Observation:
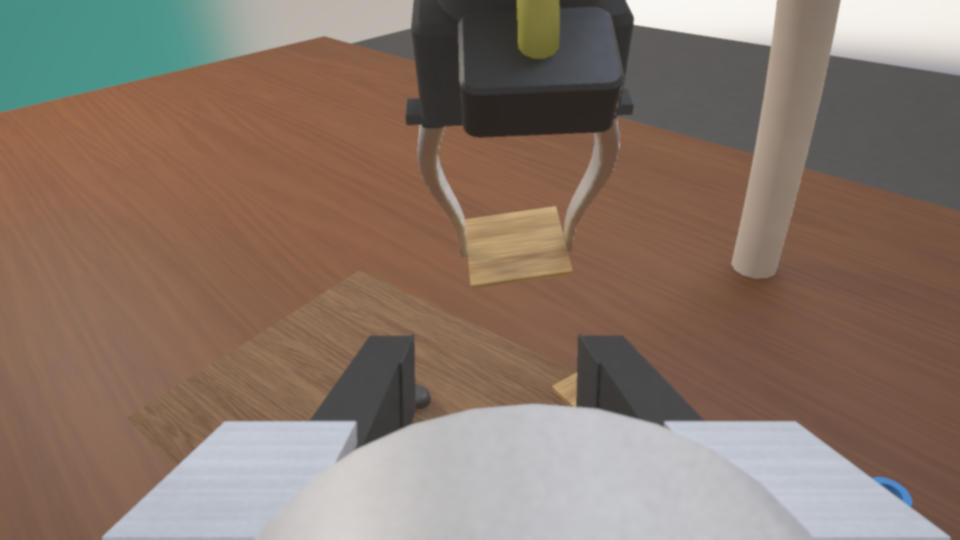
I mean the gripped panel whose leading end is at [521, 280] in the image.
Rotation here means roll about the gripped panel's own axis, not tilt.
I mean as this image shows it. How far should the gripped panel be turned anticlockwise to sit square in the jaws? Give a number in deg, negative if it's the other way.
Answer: -5
